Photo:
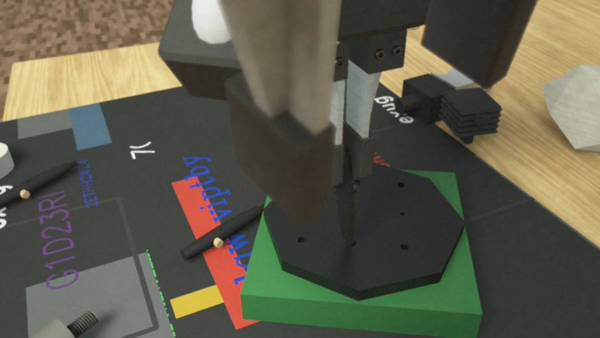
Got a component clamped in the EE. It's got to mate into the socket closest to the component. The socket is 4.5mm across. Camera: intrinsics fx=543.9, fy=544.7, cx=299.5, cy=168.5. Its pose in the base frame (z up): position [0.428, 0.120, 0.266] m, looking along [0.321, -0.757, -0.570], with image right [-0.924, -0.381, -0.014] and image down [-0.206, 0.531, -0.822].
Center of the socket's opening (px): (352, 243)
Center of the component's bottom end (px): (348, 243)
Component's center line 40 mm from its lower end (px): (344, 185)
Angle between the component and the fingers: 6°
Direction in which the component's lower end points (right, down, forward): [0.11, 0.79, 0.60]
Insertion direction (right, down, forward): [0.01, 0.82, 0.57]
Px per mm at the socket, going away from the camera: 1.3
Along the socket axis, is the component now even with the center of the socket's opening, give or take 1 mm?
Yes
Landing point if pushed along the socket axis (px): (348, 244)
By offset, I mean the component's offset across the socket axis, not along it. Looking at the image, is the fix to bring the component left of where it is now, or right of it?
The fix is to bring it right.
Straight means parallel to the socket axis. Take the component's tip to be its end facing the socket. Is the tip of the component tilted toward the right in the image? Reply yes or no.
yes
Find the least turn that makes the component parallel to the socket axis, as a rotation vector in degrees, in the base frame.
[5, -4, 0]
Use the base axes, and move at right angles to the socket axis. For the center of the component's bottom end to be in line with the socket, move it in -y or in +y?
-y
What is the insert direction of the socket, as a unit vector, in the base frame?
[0.00, 0.00, -1.00]
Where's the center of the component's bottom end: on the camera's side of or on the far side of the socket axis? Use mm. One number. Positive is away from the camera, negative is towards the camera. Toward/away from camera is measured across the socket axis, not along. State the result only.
-0.8
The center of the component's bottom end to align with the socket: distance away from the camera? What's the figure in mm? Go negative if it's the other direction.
0.8
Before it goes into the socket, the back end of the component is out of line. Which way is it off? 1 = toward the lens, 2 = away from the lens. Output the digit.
1
